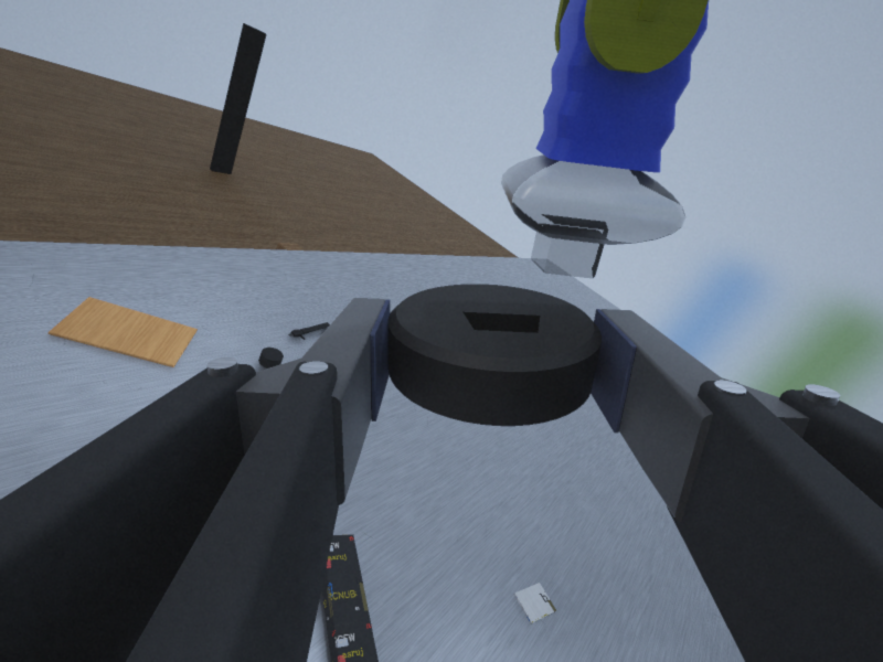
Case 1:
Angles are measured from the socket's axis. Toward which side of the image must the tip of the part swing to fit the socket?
Right

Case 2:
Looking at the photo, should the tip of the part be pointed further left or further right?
It should be pointed further right.

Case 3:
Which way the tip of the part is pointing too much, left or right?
It points too much to the left.

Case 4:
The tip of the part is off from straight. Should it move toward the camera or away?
toward

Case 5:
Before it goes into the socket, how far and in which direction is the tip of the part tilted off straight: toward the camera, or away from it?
4° away from the camera

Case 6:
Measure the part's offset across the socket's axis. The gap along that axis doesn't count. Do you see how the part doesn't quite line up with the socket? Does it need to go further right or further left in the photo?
It needs to go further left.

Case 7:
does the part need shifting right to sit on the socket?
no

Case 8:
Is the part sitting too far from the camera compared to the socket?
Yes

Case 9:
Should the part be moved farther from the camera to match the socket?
No

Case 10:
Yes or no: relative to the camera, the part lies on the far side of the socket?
Yes
